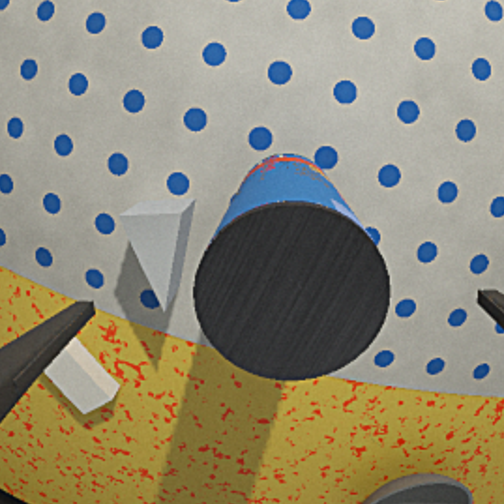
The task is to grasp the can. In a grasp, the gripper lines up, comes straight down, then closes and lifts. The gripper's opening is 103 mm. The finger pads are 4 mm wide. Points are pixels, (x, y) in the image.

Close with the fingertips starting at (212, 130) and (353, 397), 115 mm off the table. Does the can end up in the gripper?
Yes.
